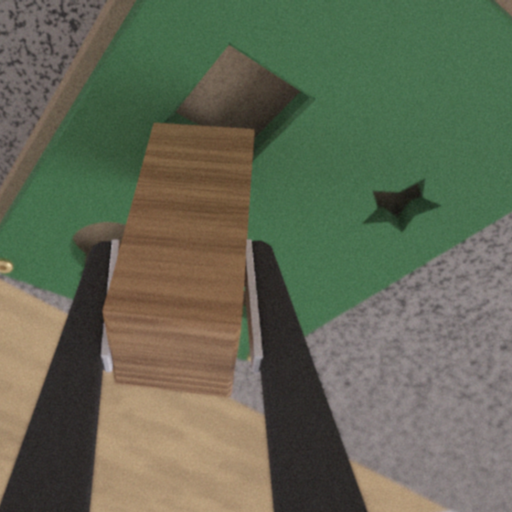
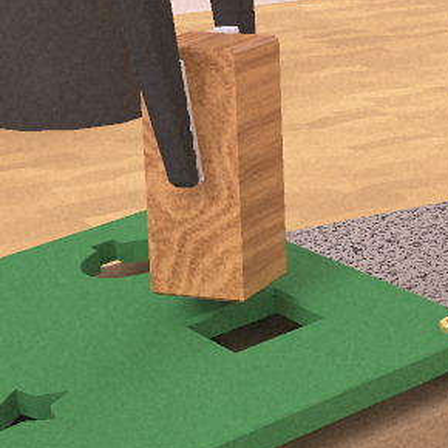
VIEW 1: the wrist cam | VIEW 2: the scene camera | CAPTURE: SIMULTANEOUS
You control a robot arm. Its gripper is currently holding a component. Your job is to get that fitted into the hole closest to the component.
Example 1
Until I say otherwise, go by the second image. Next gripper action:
Swing the component's rear end 7° to the left and 4° nearer to the camera, pivoting on its tip. Roll it 34° clockwise, as seen from its rear end. Shift the component 5.6 mm to the right and 10.9 mm nearer to the camera. Then push it straight in.
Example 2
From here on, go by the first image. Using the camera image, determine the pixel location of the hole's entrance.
(237, 111)
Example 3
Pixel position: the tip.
(202, 164)
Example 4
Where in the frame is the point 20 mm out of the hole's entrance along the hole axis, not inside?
(244, 181)
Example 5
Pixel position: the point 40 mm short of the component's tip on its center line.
(178, 315)
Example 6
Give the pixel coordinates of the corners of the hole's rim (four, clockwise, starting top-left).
(229, 47), (310, 99), (244, 164), (168, 123)
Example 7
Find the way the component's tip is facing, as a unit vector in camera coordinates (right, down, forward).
[0.15, -0.74, 0.65]
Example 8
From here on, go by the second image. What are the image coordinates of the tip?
(220, 285)
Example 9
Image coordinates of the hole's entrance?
(255, 319)
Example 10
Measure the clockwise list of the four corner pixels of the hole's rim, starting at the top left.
(185, 323), (272, 290), (327, 315), (236, 350)
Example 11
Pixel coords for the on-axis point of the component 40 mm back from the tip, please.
(211, 85)
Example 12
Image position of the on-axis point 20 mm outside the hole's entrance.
(239, 222)
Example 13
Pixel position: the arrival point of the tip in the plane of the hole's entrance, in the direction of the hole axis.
(223, 303)
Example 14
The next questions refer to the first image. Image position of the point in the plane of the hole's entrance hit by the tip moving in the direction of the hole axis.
(201, 151)
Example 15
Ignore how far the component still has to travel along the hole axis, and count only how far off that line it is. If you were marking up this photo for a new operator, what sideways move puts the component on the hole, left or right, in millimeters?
Right, 7.8 mm
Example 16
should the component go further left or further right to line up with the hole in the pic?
further right
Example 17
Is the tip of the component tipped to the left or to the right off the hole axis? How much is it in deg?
Right, 7°
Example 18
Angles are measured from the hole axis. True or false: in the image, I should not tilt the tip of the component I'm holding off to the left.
False
